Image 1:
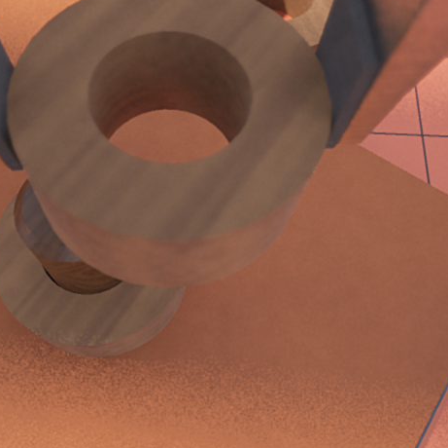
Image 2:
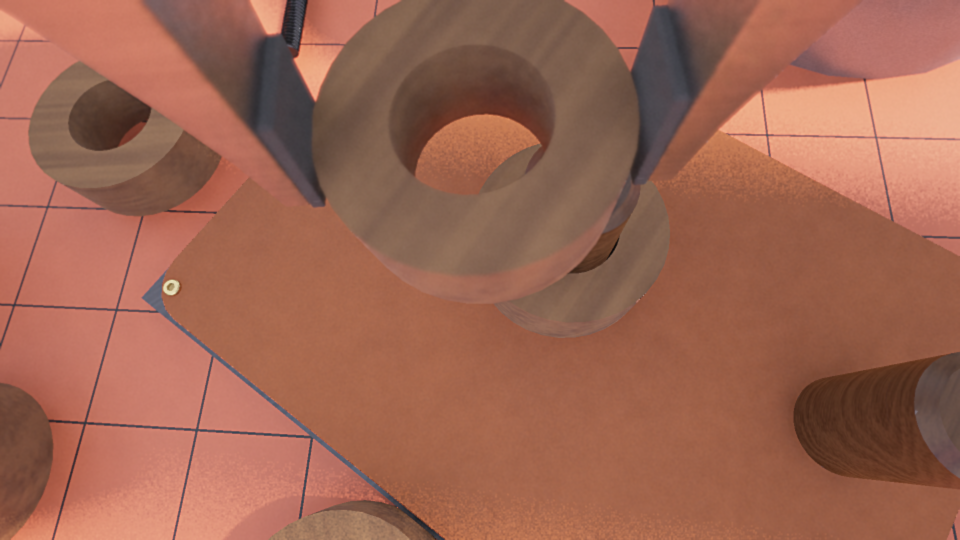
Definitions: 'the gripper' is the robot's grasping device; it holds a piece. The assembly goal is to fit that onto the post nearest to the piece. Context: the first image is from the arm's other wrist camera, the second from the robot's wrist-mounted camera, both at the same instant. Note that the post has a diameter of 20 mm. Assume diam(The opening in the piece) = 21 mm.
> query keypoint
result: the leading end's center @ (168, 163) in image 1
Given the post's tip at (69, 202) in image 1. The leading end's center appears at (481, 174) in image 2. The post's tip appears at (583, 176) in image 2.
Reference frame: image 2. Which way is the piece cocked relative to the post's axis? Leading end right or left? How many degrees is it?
1.5° right
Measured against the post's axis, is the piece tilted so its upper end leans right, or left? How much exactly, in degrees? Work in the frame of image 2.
1.5° left
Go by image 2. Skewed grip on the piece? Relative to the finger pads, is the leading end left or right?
right
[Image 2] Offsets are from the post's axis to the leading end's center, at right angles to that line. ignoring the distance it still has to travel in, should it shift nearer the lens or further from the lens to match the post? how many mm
further from the lens, 5.2 mm
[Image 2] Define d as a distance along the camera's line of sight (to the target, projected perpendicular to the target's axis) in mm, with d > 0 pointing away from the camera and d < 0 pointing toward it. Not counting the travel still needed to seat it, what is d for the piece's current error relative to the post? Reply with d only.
-5.2
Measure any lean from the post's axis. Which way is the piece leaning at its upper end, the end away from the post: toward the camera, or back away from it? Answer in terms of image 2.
Toward the camera
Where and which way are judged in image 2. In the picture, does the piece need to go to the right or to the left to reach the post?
It needs to go to the right.
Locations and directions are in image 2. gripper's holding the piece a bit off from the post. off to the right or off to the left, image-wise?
to the left
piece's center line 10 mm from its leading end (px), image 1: (169, 125)
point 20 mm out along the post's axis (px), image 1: (38, 138)
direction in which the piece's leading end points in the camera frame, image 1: [-0.02, 0.42, 0.91]
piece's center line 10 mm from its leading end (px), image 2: (475, 143)
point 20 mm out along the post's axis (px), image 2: (604, 105)
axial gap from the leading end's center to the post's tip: 0.0074 m
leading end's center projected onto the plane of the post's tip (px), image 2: (483, 195)
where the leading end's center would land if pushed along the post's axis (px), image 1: (169, 185)
